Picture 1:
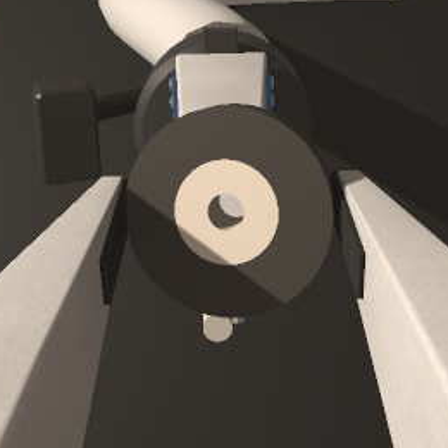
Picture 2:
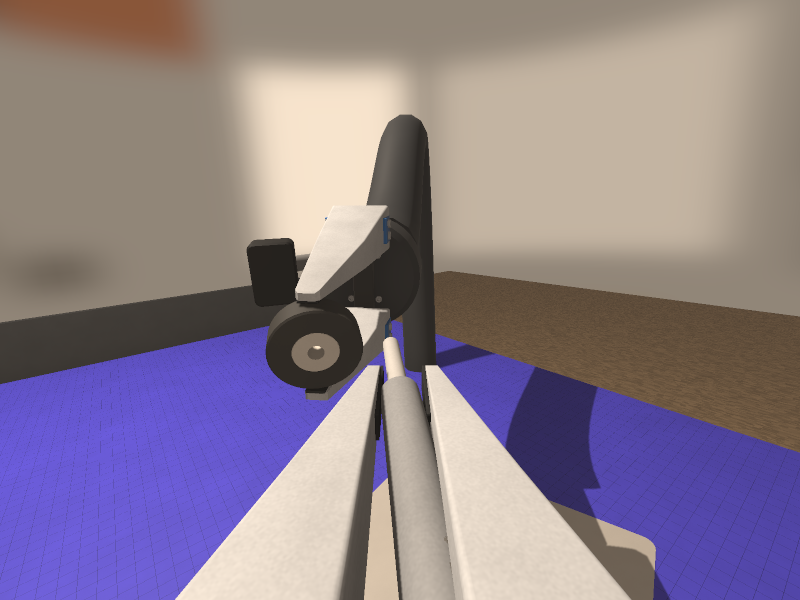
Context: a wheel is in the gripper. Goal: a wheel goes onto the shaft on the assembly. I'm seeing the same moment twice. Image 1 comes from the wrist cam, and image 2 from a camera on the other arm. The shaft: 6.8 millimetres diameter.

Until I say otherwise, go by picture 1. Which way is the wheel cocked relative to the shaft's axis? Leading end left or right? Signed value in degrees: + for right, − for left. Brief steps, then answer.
Leading end at (236, 200)
10 mm back along its center line: (227, 209)
If it were straight, that would be at (236, 216)
The difference has a component of 9.0 px left
At about 4.98 px/mm, that's 9.0 / 4.98 = 1.8 mm
Its tail end leans asin(1.8 / 10) = 10° that way, so its leading end points right
So: 10

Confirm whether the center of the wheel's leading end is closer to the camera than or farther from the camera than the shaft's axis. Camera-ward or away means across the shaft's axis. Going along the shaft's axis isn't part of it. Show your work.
Picture 1: leading end at (236, 200), shaft at (217, 327)
Picture 2: leading end at (316, 353), shaft at (390, 344)
Let g be the gap along the axis, d the offset away from picture 1's camera, and s the offset to the right in picture 1
s ≈ 4.2 mm
In picture 1 it looks -25.8 mm out along the axis: 0.49 g + 0.87 d - 0.02 s = -25.8
In picture 2 it looks -32.8 mm across the axis (right is positive): 0.99 d - 0.13 s = -32.8
Solving: g = 5.4 mm, d = -32.6 mm
So: closer

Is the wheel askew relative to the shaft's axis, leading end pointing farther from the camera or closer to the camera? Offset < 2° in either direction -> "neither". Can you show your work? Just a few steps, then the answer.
Leading end at (236, 200)
10 mm back along its center line: (227, 209)
If it were straight, that would be at (236, 216)
The difference has a component of 6.4 px closer to the camera
At about 4.78 px/mm, that's 6.4 / 4.78 = 1.3 mm
Its tail end leans asin(1.3 / 10) = 7° that way, so its leading end points farther from the camera
So: farther
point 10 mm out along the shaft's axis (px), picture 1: (217, 352)
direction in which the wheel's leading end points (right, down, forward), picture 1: [0.18, 0.00, 0.98]
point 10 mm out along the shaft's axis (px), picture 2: (389, 334)
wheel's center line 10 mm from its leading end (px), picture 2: (315, 340)
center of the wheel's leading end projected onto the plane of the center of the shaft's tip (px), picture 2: (314, 358)
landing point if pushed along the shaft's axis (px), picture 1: (235, 192)

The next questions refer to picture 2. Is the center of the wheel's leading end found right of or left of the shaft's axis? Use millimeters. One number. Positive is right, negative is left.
-31.9

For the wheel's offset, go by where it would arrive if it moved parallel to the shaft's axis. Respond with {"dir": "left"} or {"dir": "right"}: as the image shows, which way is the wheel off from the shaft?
{"dir": "left"}

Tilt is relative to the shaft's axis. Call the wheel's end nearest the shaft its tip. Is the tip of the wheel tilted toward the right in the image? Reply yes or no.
yes

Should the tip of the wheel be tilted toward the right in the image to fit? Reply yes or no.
no
